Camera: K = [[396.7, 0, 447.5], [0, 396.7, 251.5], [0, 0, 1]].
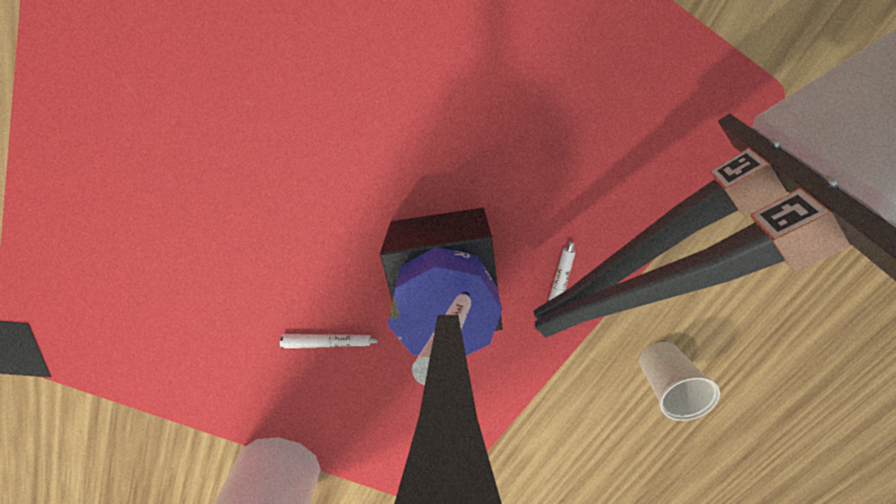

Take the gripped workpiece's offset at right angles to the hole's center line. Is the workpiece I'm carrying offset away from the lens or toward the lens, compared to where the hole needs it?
It's offset toward the lens.
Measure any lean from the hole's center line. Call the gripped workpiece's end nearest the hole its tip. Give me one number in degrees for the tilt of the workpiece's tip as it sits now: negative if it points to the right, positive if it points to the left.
-12°
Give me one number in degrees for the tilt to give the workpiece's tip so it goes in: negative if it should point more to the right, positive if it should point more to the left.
+12°
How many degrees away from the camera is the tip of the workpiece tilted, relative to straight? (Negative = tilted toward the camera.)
13°
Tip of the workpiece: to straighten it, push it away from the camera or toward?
Toward
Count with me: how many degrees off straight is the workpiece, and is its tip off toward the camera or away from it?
13 degrees, away from the camera.
